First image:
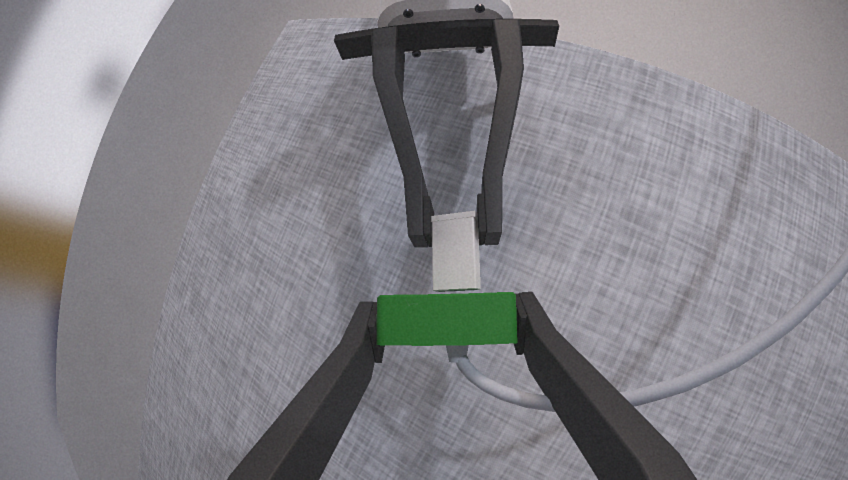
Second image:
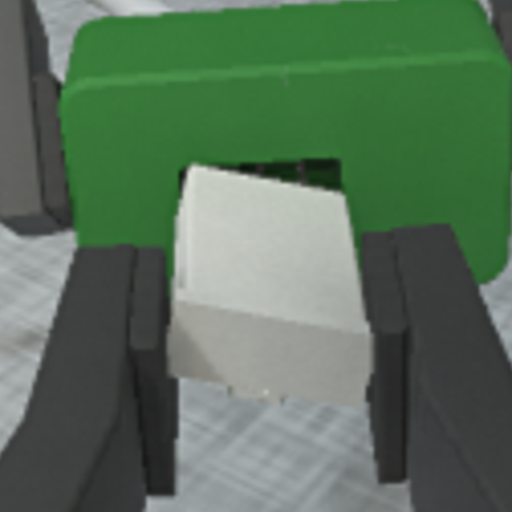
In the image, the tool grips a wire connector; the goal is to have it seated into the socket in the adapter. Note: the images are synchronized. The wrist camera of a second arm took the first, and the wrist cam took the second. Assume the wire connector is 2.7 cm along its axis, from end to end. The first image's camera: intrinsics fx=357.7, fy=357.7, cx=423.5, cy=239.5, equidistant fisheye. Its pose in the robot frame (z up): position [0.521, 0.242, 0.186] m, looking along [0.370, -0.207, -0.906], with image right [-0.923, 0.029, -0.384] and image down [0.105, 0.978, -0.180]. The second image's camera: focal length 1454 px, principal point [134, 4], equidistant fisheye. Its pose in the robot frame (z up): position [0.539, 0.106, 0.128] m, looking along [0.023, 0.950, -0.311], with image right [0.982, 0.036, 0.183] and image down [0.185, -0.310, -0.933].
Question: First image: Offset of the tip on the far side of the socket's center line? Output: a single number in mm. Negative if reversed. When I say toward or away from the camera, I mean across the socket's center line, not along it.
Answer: 0.2

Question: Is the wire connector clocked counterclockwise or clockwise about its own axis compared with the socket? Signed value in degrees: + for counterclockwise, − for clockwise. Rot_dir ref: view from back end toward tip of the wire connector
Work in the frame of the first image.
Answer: -16

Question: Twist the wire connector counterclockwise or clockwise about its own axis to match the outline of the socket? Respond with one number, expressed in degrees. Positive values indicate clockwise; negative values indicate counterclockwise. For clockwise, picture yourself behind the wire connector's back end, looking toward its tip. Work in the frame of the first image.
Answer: -16

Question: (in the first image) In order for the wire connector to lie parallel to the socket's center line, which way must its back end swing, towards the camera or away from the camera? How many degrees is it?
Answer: Away, 3 degrees

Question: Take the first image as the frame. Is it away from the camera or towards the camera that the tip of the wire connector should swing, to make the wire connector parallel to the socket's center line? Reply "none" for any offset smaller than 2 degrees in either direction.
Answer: Towards

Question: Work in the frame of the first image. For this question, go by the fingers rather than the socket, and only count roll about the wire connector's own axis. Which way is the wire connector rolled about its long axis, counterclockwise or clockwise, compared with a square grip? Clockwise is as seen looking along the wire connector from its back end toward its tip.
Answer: Clockwise

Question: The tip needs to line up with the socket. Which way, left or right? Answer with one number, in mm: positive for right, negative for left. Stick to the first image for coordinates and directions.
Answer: -0.1
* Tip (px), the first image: [456, 290]
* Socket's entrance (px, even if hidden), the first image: [456, 297]
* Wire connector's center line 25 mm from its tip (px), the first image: [454, 220]
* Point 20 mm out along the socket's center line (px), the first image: [455, 241]
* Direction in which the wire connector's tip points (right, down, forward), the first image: [0.01, 0.98, -0.22]
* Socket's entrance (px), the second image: [261, 194]
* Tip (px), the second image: [261, 208]
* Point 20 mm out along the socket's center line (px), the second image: [268, 305]
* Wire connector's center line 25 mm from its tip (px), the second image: [269, 345]
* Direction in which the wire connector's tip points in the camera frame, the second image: [0.05, -0.32, 0.95]
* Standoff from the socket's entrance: 2.6 mm
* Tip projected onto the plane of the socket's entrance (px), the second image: [260, 195]
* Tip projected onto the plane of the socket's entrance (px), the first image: [456, 297]

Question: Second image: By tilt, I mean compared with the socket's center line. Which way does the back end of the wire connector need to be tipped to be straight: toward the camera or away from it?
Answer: The back end needs to be tipped away from the camera.

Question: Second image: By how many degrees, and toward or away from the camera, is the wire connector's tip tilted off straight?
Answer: 3 degrees, away from the camera.
